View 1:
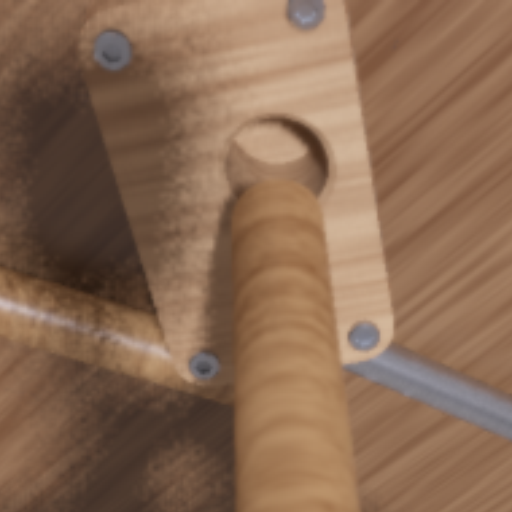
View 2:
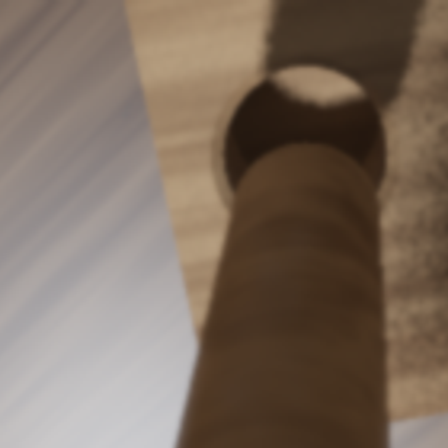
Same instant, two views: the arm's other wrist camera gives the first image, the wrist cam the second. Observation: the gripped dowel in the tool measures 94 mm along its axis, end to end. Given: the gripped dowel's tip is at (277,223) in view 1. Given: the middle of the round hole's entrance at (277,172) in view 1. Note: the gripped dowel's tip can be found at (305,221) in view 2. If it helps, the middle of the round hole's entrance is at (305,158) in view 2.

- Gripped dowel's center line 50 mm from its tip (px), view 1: (291,422)
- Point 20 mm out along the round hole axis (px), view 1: (278,234)
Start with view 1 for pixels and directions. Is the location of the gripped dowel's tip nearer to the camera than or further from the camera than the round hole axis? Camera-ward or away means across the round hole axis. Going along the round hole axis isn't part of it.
Nearer
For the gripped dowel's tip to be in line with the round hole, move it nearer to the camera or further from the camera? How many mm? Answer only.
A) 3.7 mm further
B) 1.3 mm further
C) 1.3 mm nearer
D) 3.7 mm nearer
B
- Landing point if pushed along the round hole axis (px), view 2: (305,171)
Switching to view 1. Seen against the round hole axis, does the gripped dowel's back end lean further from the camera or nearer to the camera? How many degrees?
Nearer, 1°
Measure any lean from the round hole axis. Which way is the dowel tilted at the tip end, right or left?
Left
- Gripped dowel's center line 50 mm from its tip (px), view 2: (285,429)
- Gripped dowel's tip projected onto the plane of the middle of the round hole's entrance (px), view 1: (276,164)
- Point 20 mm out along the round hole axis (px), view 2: (305,208)
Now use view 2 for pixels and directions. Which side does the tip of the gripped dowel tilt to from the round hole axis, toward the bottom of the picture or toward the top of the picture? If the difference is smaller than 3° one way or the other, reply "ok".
ok
